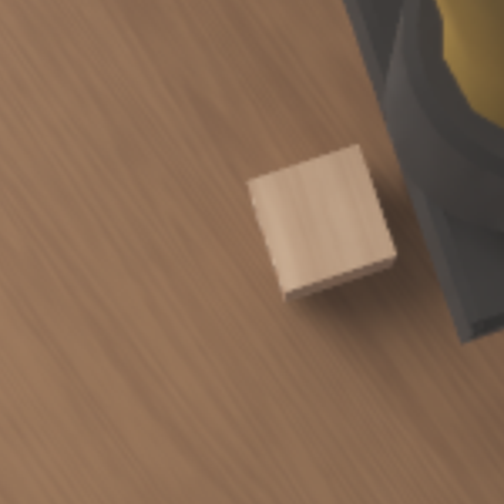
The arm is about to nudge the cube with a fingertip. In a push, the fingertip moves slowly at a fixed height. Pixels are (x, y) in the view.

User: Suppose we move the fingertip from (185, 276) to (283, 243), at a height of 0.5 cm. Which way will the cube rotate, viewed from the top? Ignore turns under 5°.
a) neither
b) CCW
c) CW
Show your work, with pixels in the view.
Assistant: In the view, it goes mostly right.
The center of mass is at (321, 225). Projected to the push's height, it's at (320, 230).
The push's line passes through the center of mass.
Pushing right, through the center of mass, slides it with almost no turn.
Answer: a
